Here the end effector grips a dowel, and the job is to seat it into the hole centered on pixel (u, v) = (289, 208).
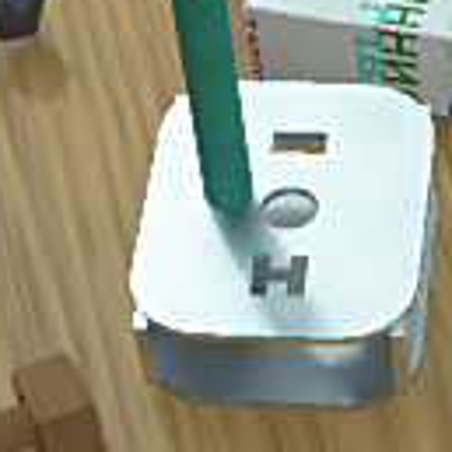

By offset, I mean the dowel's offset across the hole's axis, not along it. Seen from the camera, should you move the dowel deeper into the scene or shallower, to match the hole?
Shallower
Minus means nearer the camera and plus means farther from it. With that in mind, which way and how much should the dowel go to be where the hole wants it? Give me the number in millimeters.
-6 mm
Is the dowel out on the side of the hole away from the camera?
Yes
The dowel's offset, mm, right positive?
-14 mm
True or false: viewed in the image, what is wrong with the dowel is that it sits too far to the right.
False
